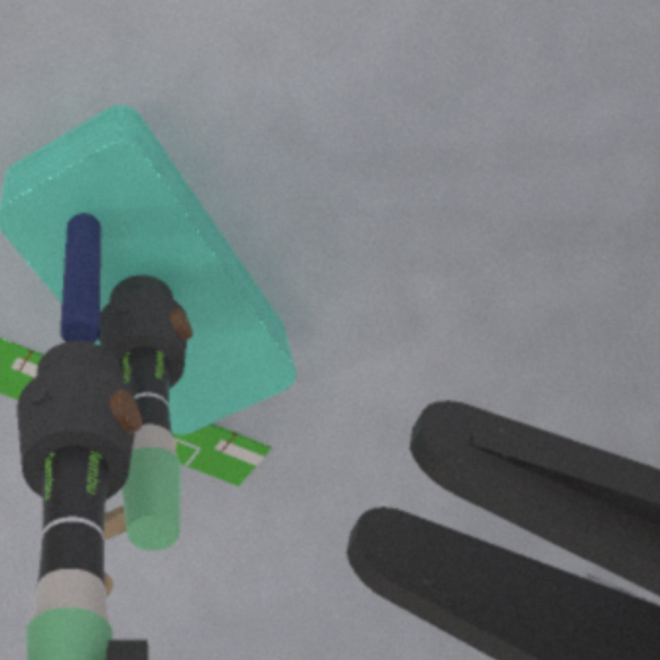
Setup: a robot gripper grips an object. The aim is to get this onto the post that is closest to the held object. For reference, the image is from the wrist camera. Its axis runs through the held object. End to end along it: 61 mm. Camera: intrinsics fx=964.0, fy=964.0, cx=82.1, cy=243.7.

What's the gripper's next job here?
It's lined up and straight, so slide it straight on.
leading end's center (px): (78, 372)
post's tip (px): (80, 334)
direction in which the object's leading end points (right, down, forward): [0.02, -0.55, 0.84]
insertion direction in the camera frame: [0.02, -0.55, 0.84]
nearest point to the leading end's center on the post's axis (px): (78, 372)
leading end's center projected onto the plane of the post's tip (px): (80, 334)
